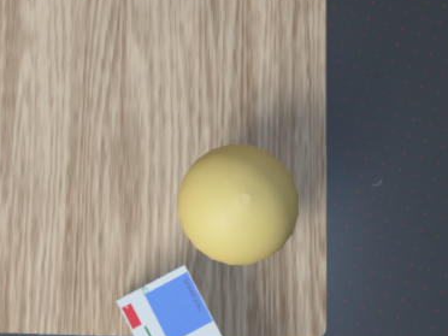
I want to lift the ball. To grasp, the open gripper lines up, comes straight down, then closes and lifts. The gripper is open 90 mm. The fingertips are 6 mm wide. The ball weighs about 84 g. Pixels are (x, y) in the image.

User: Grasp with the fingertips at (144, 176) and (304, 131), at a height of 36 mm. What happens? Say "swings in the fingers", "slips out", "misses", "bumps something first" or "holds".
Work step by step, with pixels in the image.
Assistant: Way in: clear.
The fingers overlap it by 17 mm from their tips.
They meet a corner or a slope.
That's too steep for friction to hold.
Answer: slips out
